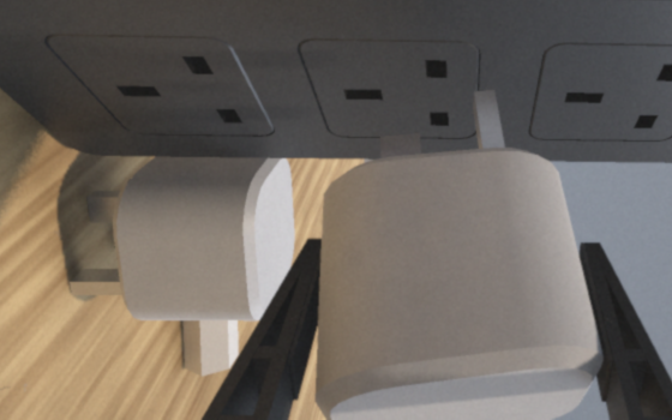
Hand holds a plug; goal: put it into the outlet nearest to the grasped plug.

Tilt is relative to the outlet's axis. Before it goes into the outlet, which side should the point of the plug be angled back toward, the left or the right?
It should be angled back toward the right.

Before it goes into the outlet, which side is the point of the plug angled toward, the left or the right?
It's angled toward the left.

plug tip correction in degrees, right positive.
6.5

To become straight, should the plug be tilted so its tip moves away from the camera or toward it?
It should be tilted so its tip moves toward the camera.

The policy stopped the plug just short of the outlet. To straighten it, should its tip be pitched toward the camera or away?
Its tip should be pitched toward the camera.

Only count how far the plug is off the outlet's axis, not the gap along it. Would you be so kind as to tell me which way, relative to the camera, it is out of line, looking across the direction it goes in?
Toward the camera

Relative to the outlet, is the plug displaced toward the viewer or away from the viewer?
Toward the viewer

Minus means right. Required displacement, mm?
9.3 mm
